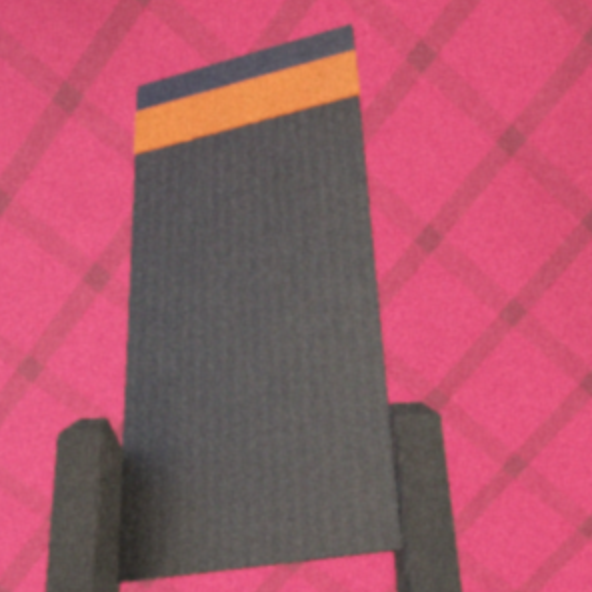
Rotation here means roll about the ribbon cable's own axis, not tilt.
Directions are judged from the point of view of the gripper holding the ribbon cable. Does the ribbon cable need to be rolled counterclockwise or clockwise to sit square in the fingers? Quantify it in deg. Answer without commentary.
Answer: Clockwise, 14 deg
